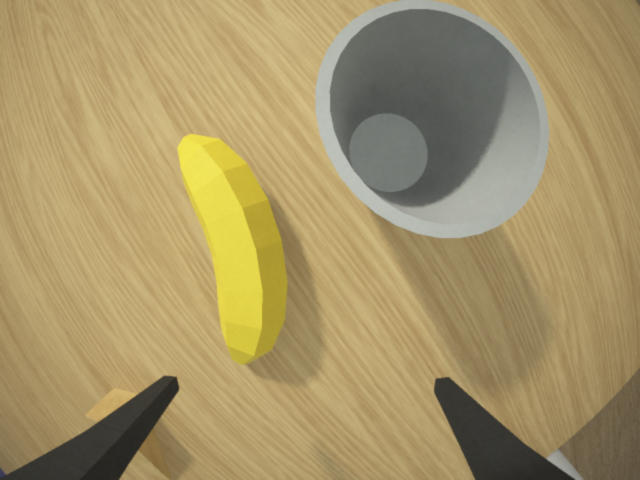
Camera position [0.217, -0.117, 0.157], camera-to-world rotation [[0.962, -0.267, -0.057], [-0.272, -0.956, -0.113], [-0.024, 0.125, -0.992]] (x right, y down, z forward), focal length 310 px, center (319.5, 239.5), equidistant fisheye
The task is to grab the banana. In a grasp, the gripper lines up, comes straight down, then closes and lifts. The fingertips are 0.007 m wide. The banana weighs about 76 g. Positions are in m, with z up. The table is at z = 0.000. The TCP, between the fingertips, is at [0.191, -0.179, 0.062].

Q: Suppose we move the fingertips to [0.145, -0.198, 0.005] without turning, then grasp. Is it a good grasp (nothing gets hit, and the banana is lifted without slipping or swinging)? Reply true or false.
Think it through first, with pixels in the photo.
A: Open fingertips: [168, 367] and [328, 376]
Their height above the table: 0.005 m
Way in: clear.
Between the pads: nothing. They close 0.005 m to the side of it.
Answer: false
